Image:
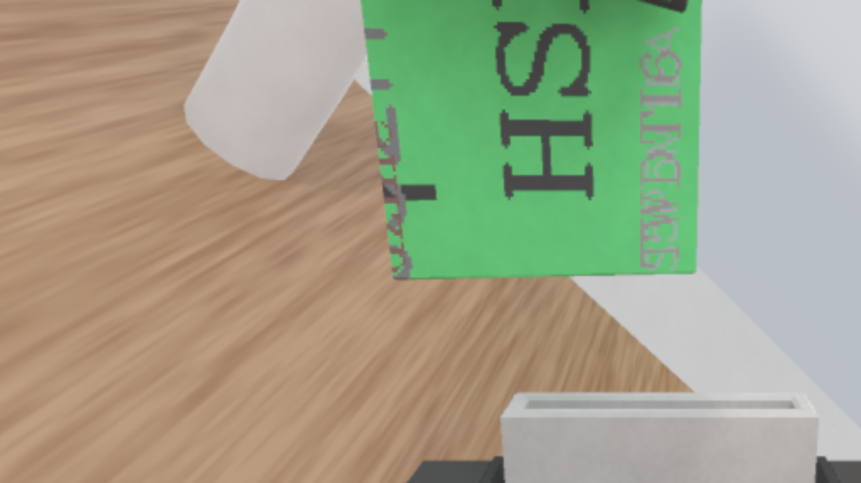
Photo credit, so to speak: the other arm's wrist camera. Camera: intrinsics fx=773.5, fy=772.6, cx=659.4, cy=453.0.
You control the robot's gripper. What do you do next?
Twist the gripped item 10.5° clockwise, as seen from its rear end. Shift the gripped item 9.4 mm to the right and 6.5 mm away from the viewer. Then slide it straight in.
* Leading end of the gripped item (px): (549, 275)
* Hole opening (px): (659, 401)
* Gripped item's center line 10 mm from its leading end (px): (543, 142)
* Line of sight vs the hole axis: 73.7°
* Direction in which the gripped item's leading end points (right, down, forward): [0.00, 0.94, 0.35]
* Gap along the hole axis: 12.8 mm
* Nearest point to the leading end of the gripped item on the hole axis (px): (659, 265)
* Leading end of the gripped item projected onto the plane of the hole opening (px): (556, 425)
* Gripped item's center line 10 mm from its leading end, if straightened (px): (542, 142)
